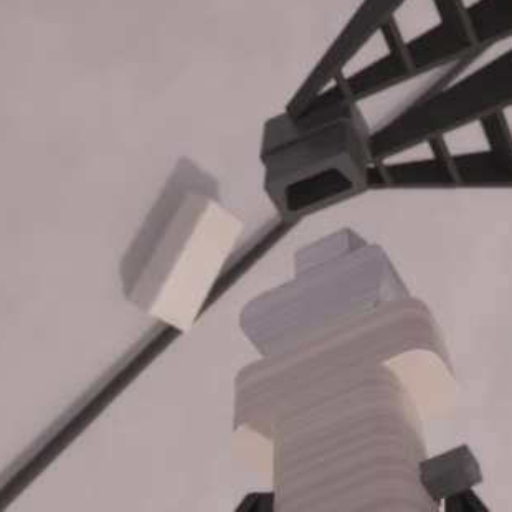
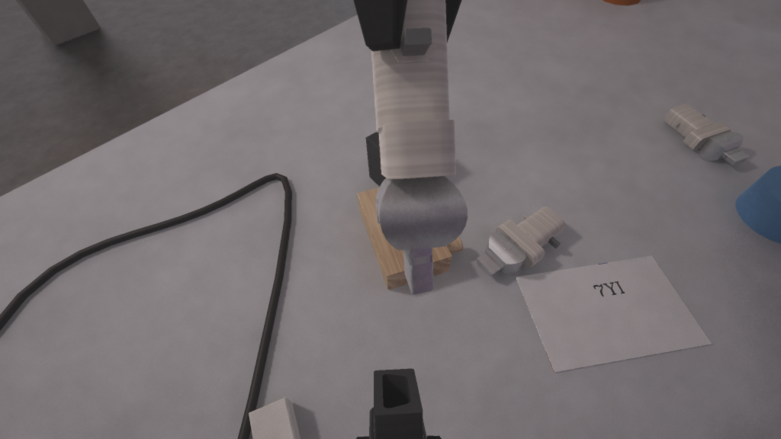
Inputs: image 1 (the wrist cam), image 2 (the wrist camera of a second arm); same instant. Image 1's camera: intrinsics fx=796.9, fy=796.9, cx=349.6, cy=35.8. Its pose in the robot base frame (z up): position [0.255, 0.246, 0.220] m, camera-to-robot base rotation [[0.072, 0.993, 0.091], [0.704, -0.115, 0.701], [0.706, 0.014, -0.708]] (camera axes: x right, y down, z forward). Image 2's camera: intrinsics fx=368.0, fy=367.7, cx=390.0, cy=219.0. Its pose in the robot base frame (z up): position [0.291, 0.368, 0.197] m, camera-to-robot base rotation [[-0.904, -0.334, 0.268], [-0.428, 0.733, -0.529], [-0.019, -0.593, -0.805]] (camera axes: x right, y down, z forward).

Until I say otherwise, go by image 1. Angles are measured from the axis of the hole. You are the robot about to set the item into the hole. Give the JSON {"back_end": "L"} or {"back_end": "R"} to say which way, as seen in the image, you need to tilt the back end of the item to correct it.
{"back_end": "L"}
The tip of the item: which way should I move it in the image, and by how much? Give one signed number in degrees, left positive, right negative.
-4°
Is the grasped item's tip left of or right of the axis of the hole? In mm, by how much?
Right, 2 mm
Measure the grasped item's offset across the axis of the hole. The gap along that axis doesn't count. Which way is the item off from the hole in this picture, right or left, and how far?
Right, 2 mm
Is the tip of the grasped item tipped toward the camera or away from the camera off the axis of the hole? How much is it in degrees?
0°
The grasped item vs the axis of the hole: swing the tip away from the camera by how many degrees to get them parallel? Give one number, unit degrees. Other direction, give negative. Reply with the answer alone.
0
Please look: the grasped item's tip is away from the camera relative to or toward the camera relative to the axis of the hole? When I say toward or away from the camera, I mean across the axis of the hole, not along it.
Toward
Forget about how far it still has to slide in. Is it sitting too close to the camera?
Yes
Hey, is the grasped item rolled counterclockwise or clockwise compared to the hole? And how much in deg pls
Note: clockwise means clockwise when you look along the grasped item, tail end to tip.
Counterclockwise, 1°
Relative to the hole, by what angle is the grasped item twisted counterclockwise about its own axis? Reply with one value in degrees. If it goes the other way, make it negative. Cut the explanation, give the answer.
+1
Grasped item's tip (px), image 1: (327, 248)
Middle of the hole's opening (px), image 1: (315, 188)
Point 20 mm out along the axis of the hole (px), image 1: (314, 254)
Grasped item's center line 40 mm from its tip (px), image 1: (351, 463)
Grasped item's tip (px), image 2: (419, 283)
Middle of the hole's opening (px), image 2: (395, 389)
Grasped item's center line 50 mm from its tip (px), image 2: (406, 41)
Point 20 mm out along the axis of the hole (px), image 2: (393, 308)
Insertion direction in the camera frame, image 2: [0.03, 0.99, 0.10]
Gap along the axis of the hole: 27 mm
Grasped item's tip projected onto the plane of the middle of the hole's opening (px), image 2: (422, 400)
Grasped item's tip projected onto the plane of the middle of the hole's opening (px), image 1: (326, 158)
